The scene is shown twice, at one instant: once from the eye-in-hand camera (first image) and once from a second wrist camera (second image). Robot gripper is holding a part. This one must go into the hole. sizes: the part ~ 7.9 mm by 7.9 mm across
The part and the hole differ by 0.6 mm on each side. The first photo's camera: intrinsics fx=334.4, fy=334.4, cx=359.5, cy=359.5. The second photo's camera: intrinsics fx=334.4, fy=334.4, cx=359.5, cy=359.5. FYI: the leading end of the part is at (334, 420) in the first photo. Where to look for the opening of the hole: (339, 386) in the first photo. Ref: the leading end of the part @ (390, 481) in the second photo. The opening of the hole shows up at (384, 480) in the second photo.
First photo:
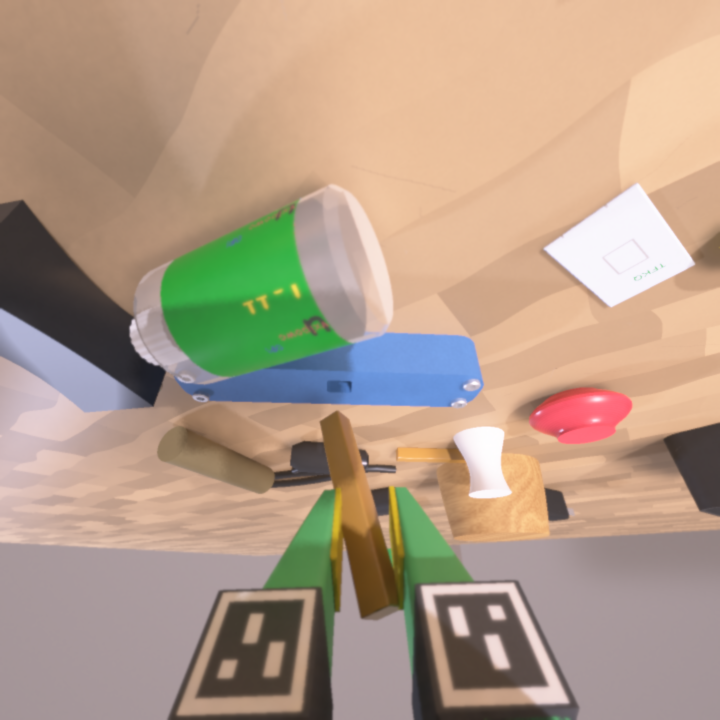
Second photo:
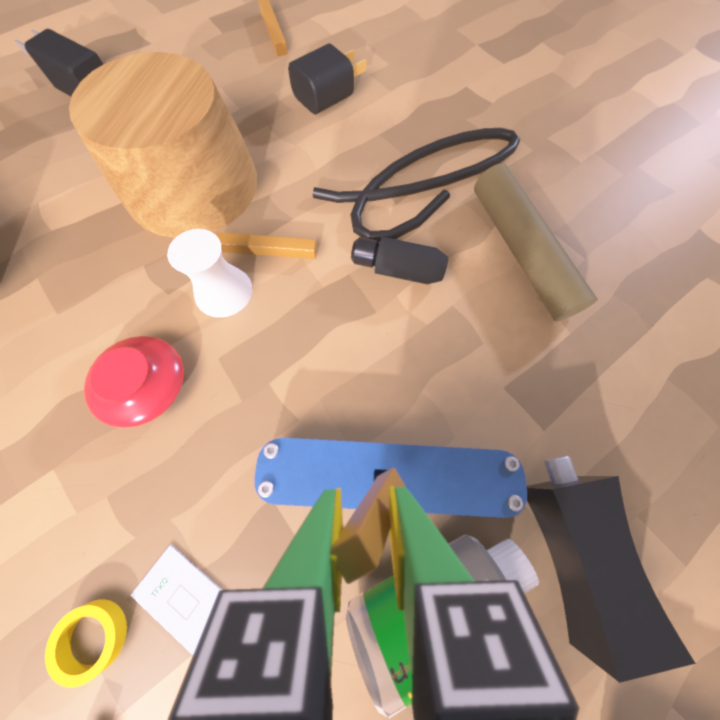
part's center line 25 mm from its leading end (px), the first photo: (351, 487)
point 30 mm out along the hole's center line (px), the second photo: (392, 482)
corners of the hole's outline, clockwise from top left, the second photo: (373, 468), (395, 469), (395, 493), (372, 492)
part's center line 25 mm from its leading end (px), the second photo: (378, 506)
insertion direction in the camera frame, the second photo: [-0.01, 0.33, 0.94]
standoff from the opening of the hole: 12.9 mm
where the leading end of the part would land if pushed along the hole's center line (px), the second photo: (387, 481)
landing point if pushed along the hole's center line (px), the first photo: (335, 386)
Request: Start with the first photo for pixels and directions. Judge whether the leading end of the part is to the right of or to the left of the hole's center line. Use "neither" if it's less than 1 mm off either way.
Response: left
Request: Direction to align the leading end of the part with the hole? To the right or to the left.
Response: right
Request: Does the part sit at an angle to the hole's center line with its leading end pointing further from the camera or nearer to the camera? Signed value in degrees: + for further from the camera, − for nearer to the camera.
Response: 16
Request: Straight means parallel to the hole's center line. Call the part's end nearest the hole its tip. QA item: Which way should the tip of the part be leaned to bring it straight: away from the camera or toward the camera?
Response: The tip should be leaned 16° toward the camera.
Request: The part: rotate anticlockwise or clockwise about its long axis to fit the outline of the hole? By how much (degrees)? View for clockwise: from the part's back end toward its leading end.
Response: 34° clockwise
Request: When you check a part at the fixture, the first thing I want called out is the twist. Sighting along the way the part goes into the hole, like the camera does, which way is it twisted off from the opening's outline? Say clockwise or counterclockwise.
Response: counterclockwise
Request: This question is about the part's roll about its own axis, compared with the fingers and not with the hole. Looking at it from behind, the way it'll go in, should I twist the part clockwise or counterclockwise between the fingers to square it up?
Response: clockwise
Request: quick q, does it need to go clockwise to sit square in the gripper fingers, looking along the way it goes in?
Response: yes
